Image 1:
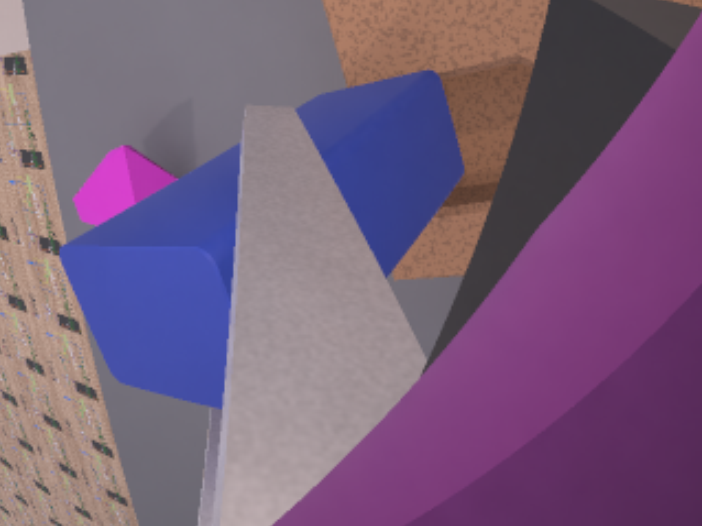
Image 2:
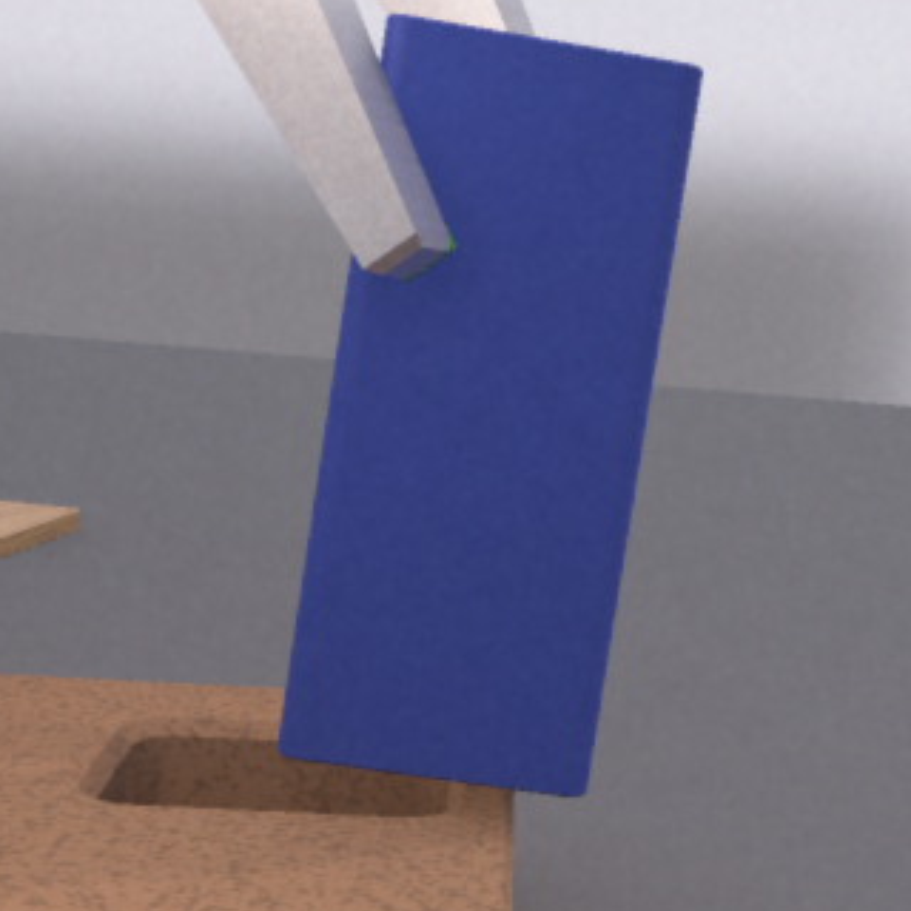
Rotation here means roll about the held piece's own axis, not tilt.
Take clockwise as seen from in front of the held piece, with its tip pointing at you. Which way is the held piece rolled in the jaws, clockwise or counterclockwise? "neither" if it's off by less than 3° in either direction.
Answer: Clockwise
